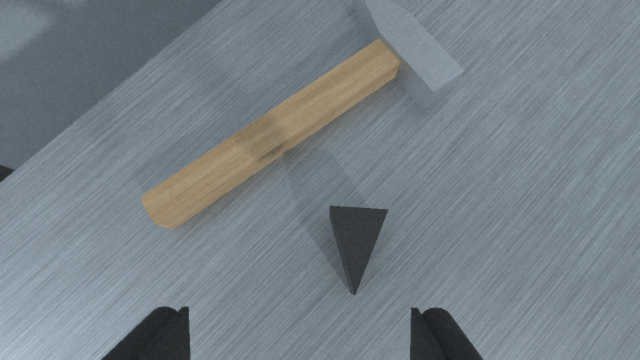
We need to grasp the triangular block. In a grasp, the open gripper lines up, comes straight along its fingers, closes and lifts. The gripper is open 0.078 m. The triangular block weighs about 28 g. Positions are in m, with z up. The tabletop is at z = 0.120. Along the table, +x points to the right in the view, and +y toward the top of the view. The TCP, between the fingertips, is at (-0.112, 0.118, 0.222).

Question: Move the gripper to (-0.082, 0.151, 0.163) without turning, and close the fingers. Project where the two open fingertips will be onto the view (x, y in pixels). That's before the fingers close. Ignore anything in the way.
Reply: (290, 253) and (439, 253)

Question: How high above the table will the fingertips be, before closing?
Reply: 0.043 m

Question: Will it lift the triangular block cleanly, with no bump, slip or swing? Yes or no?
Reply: No

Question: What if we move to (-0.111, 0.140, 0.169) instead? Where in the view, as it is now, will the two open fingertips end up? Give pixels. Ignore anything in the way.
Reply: (232, 274) and (387, 274)
